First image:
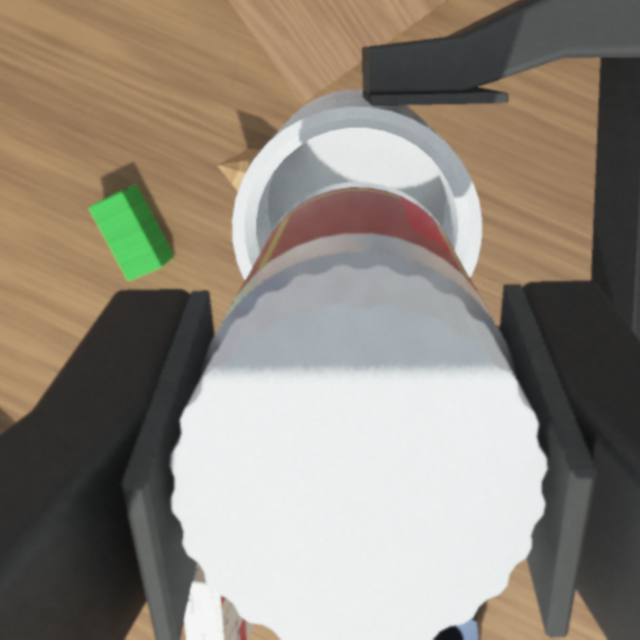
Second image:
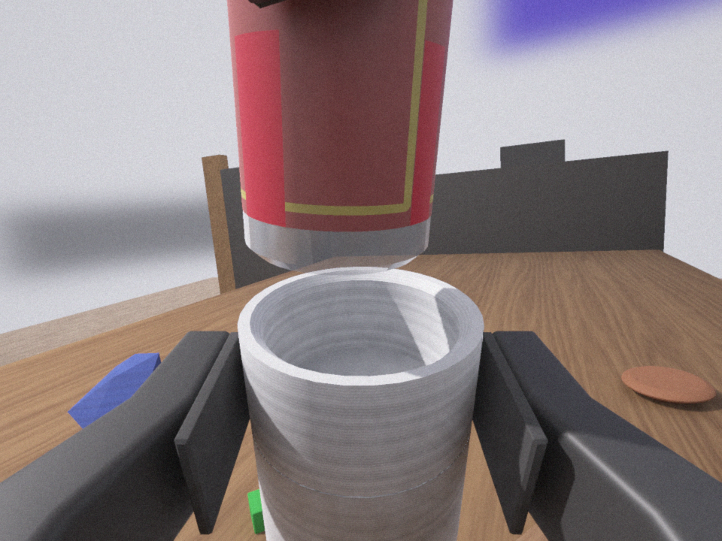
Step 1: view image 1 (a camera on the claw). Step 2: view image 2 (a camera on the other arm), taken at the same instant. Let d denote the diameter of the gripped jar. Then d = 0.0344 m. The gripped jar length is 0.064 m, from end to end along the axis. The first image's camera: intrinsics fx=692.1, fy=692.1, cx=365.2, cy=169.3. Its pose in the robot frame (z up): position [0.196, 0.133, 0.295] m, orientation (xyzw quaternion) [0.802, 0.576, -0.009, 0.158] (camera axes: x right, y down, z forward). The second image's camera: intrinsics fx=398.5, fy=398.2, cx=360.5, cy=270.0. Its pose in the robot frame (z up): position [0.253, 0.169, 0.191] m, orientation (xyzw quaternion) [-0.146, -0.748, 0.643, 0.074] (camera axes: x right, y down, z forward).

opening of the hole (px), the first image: (357, 231)
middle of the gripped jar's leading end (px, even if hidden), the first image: (358, 275)
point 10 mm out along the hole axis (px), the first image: (357, 245)
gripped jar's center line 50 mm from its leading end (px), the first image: (358, 408)
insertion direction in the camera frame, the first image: [-0.02, -0.17, 0.98]
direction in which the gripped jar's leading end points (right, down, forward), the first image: [-0.01, -0.13, 0.99]
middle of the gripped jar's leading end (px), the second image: (337, 245)
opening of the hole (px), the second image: (360, 309)
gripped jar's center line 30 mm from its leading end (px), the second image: (340, 74)
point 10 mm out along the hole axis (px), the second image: (360, 264)
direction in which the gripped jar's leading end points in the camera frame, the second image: [-0.04, 0.93, 0.37]
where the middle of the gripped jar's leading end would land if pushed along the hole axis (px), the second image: (339, 309)
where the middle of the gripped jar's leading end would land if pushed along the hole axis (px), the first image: (357, 252)
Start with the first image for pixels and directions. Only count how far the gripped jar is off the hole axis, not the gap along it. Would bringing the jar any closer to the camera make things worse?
No
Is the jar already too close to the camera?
No
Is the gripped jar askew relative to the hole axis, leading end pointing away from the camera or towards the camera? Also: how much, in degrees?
away, 2°
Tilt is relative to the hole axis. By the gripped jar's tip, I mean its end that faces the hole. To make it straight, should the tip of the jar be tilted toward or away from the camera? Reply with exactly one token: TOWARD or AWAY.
TOWARD
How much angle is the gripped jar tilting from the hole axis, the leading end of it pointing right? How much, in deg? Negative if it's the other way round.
0
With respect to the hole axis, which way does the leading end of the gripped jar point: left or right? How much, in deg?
0°
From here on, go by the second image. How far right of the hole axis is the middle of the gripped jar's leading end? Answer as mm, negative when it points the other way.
-4
